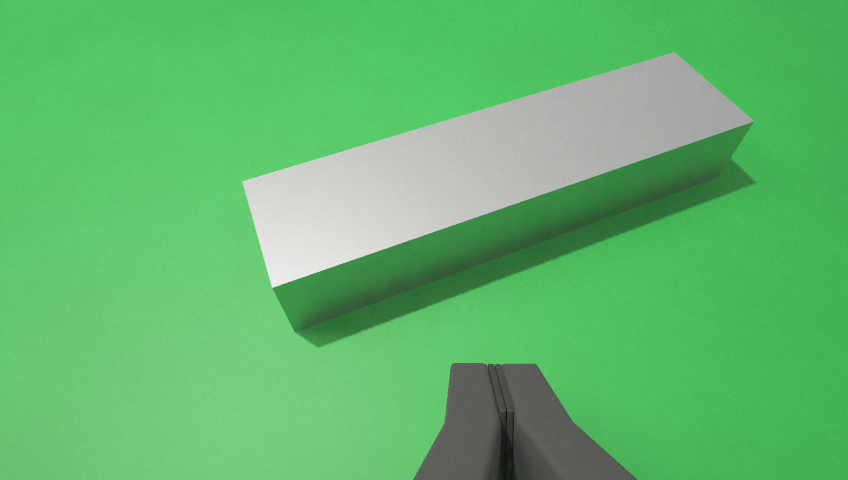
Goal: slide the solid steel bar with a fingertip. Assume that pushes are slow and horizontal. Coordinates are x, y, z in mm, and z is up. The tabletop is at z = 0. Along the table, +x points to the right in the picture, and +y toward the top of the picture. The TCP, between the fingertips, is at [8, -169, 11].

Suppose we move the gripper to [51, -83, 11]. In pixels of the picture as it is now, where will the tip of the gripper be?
[595, 156]

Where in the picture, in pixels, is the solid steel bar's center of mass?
[502, 179]

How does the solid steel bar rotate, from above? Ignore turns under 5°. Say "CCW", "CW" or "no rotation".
CCW
